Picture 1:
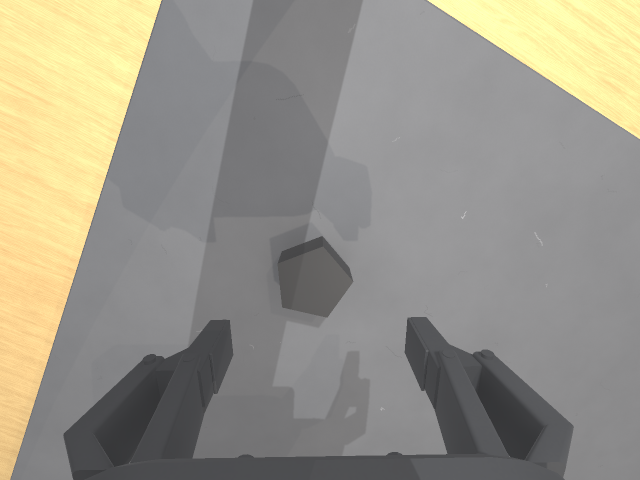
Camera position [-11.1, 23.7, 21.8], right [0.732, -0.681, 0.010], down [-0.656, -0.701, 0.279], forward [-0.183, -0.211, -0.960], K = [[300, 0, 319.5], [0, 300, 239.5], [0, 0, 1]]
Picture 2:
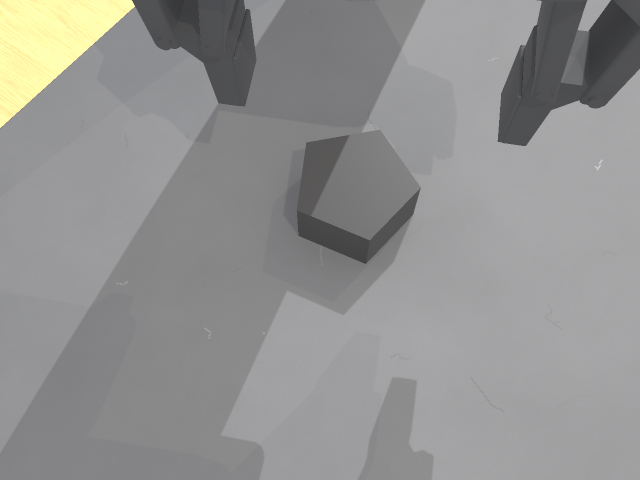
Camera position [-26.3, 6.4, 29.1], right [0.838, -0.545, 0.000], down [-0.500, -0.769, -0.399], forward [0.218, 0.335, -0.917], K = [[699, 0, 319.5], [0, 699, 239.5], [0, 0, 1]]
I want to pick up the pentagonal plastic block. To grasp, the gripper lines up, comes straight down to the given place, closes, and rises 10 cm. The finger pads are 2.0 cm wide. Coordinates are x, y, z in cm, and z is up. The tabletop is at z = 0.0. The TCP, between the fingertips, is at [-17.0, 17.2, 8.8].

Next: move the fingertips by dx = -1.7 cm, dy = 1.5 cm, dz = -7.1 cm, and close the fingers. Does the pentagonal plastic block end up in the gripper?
No.

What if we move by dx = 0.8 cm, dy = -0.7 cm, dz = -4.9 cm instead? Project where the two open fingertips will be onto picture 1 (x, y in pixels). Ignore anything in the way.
[268, 292] and [400, 291]

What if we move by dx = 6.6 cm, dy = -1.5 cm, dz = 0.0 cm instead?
[350, 273] and [534, 271]

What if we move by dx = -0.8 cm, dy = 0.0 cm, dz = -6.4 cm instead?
[249, 290] and [371, 289]

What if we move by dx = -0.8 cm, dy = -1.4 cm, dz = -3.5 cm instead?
[254, 325] and [393, 323]
